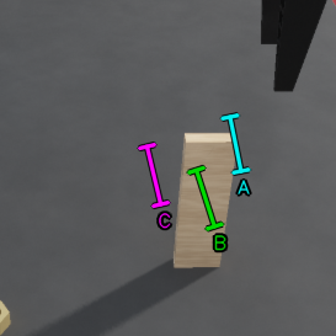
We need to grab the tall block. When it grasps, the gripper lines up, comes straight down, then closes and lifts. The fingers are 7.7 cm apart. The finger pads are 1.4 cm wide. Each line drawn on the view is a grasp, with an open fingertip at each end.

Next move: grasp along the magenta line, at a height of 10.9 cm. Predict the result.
The fingers miss it, and close on air.
